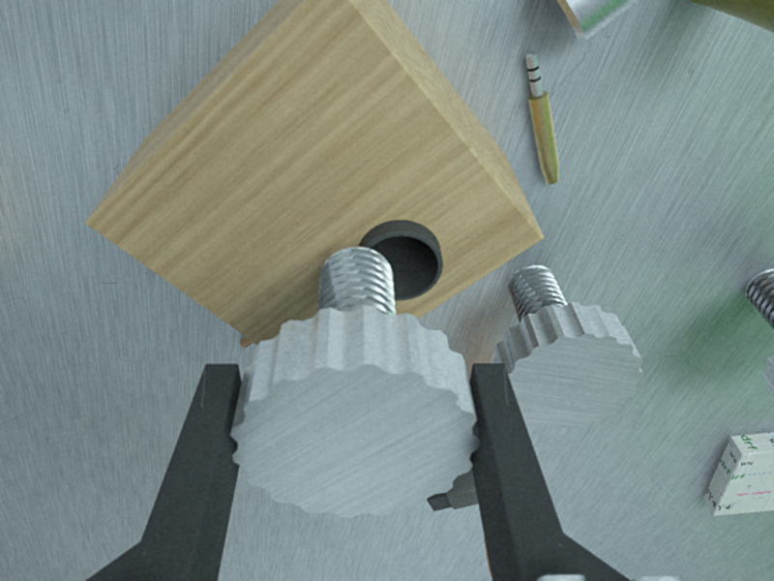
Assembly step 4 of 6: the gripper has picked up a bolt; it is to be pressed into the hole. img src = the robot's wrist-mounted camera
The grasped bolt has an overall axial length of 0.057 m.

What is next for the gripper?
Move the bolt 11.9 mm right and 0.7 mm towards the camera. Then push it straight in.
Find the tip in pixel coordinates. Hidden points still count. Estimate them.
[356, 274]
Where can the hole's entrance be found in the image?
[400, 268]
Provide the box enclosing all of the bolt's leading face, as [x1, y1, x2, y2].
[323, 247, 389, 300]
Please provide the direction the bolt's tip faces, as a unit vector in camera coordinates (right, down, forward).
[-0.04, -0.62, 0.78]
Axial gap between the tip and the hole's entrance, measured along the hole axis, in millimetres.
1.0 mm
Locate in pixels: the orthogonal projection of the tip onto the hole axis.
[400, 270]
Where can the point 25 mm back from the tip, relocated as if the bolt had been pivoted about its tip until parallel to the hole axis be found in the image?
[356, 337]
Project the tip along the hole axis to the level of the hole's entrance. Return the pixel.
[356, 272]
